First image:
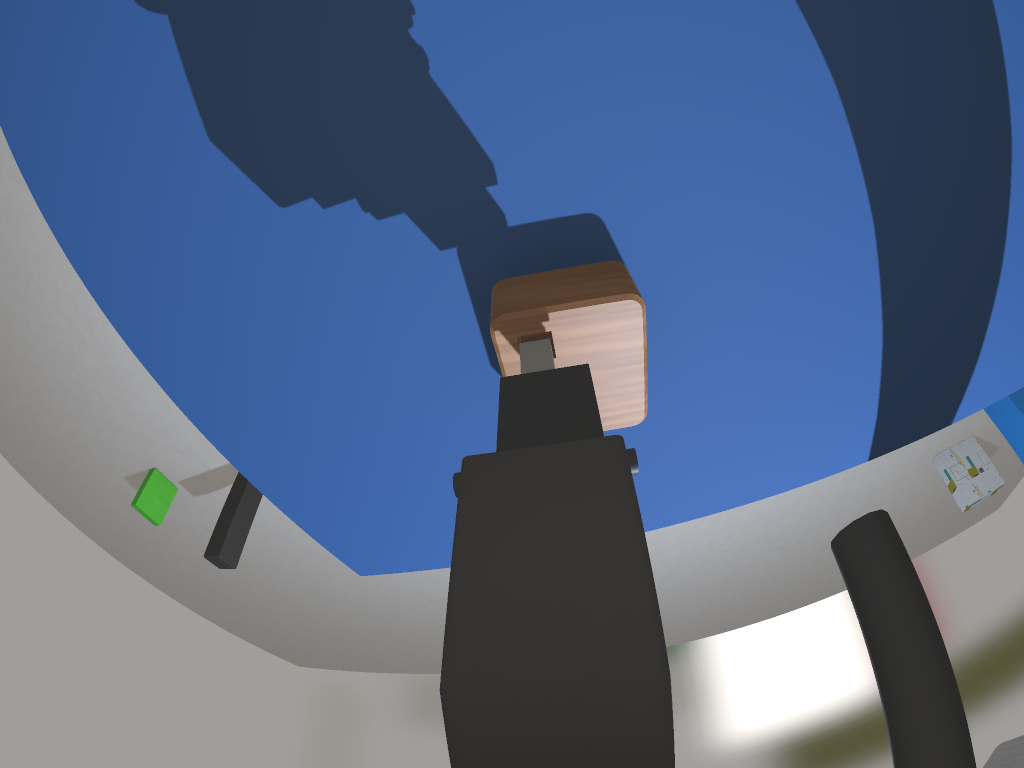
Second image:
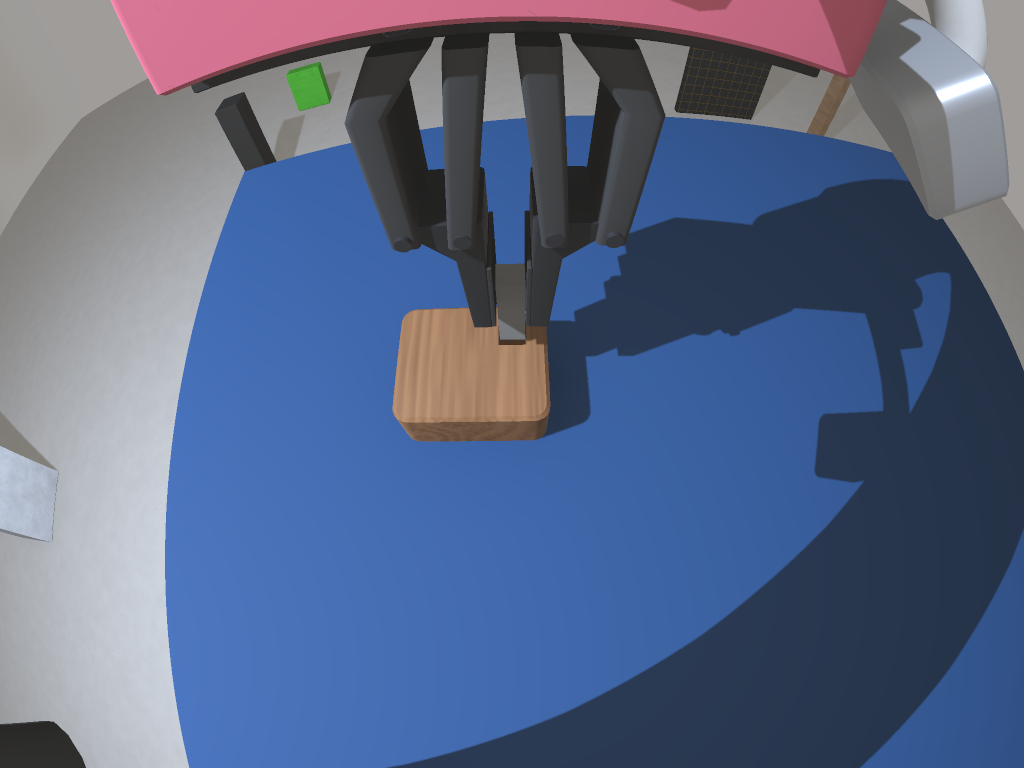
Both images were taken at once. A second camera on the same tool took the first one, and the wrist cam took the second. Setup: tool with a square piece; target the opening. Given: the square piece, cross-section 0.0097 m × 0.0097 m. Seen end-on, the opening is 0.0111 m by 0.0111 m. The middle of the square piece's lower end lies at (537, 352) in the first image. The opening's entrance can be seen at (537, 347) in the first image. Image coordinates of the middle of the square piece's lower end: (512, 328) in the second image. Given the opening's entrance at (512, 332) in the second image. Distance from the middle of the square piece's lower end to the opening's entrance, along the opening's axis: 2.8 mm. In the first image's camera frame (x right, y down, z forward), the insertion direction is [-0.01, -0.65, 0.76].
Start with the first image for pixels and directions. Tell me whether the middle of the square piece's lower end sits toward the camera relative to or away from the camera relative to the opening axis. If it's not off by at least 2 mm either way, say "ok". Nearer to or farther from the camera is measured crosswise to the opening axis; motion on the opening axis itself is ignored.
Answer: ok
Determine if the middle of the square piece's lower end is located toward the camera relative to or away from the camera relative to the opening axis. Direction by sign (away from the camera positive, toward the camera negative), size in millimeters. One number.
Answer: 0.0
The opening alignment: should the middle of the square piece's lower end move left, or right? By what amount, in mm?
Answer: 0.2 mm right
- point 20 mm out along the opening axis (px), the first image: (541, 387)
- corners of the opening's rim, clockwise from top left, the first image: (517, 336), (551, 330), (556, 358), (523, 363)
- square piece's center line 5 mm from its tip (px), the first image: (538, 362)
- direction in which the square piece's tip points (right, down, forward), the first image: [-0.01, -0.65, 0.76]
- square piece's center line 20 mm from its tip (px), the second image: (511, 299)
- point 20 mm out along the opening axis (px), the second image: (511, 304)
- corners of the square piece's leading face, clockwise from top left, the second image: (500, 318), (524, 318), (524, 339), (500, 339)
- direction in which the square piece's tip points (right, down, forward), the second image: [0.02, 0.41, 0.91]
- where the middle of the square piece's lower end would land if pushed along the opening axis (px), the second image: (512, 332)
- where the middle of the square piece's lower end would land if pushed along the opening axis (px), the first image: (536, 347)
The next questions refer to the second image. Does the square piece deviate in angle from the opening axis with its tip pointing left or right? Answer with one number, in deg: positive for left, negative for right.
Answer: 0
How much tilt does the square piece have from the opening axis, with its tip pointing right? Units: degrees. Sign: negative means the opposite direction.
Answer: 0
